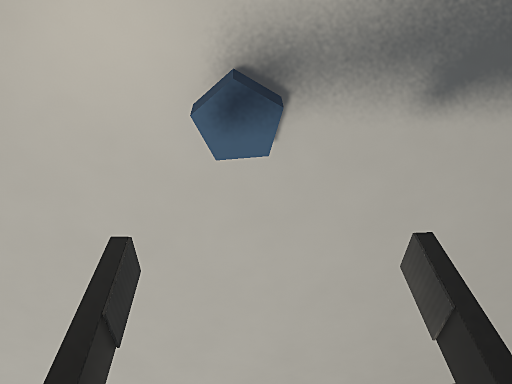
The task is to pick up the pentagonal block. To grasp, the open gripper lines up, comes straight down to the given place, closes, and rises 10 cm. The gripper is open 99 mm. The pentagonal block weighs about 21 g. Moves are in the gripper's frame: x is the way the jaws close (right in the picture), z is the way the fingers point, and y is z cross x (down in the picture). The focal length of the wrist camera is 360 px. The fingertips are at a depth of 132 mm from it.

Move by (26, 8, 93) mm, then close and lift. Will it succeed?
No

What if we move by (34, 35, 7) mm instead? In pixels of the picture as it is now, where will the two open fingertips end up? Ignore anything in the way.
(234, 295) and (454, 290)

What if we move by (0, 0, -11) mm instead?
(129, 279) and (417, 274)
